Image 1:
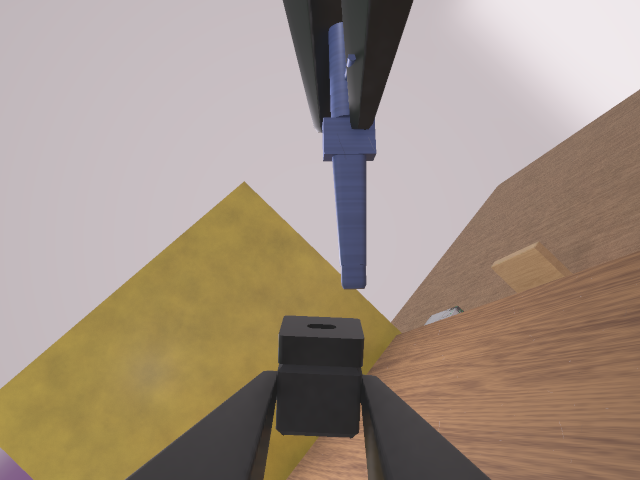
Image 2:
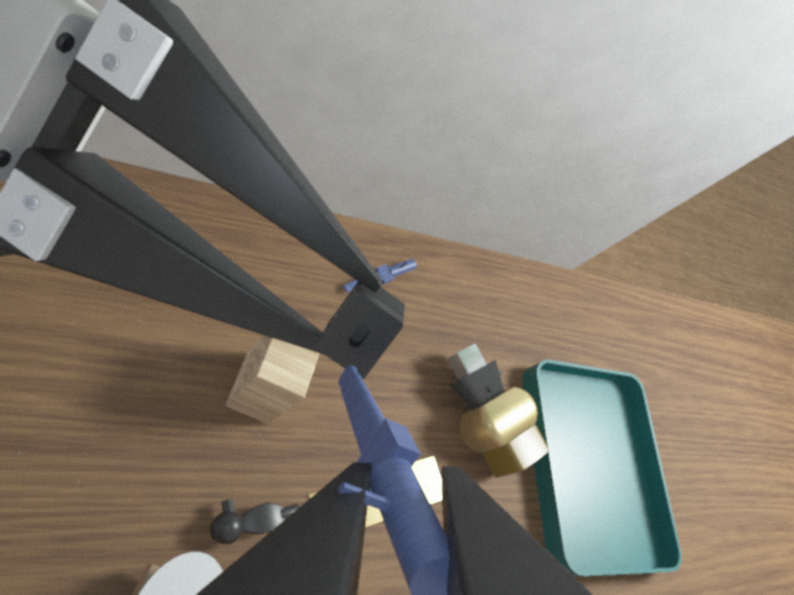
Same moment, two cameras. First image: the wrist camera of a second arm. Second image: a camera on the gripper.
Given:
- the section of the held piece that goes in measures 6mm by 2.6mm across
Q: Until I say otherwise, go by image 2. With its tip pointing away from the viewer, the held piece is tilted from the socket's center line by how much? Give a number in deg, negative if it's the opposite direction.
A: -2

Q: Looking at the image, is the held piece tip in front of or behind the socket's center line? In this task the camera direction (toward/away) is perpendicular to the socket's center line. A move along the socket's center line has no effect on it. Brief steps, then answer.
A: Image 2: tip at (346, 374), socket at (358, 336)
Image 1: tip at (354, 288), socket at (321, 326)
Let g be the gap along the axis, d the offset away from image 2's camera, and s the offset to the right in image 2
s ≈ 0.1 mm
In image 2 it looks 9.8 mm out along the axis: 0.29 g + 0.96 d = 9.8
In image 1 it looks 9.0 mm out along the axis: 0.95 g + 0.09 d + 0.29 s = 9.0
Solving: g = 8.7 mm, d = 7.6 mm
Answer: Behind

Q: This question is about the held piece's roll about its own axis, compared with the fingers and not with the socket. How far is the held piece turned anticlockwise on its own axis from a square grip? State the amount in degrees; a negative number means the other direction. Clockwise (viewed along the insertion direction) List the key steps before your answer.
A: Across its tip, its midline runs from (341, 382) to (351, 366)
Square in the fingers, that would run from (346, 383) to (346, 365)
So it's rolled about 31° clockwise
Answer: -31

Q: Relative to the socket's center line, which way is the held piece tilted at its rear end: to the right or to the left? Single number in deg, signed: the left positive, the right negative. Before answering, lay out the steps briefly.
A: Tip at (346, 374)
50 mm back along its center line: (403, 505)
If it were straight, that would be at (311, 475)
The difference has a component of 98.5 px to the right
At about 5.93 px/mm, that's 98.5 / 5.93 = 16.6 mm
Its rear end leans asin(16.6 / 50) = 19° that way, so its tip points to the left
Answer: -19
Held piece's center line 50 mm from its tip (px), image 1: (346, 92)
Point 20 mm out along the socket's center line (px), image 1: (325, 241)
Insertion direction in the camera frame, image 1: [-0.04, 0.99, 0.13]
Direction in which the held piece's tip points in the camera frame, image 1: [0.02, 0.98, -0.20]
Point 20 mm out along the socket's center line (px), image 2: (350, 360)
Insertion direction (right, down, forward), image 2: [0.04, -0.21, 0.98]
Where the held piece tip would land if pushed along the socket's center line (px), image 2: (350, 362)
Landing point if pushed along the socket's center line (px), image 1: (352, 324)

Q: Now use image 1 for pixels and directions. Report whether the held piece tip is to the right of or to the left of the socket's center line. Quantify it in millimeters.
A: Right, 7.1 mm

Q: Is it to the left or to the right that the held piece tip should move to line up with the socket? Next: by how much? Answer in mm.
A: Left, 7.1 mm
